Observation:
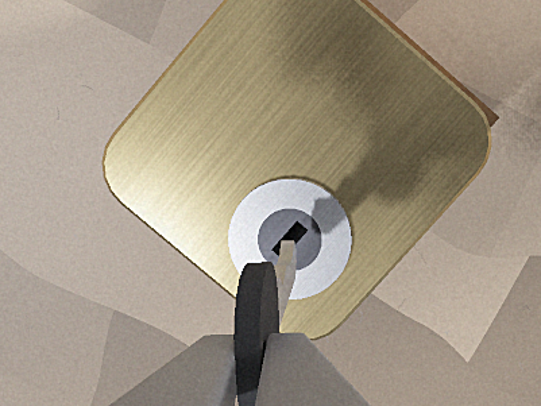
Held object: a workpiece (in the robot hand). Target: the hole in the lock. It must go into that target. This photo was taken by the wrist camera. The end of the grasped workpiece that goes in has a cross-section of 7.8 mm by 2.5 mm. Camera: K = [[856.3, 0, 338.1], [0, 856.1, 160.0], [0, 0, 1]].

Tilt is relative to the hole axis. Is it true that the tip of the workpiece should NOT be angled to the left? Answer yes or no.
no
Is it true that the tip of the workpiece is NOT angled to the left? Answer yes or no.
yes
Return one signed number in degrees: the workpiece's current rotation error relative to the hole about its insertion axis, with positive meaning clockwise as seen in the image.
-42
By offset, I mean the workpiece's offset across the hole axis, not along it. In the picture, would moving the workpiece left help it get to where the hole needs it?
Yes
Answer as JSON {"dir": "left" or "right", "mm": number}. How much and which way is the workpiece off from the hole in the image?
{"dir": "right", "mm": 1.0}
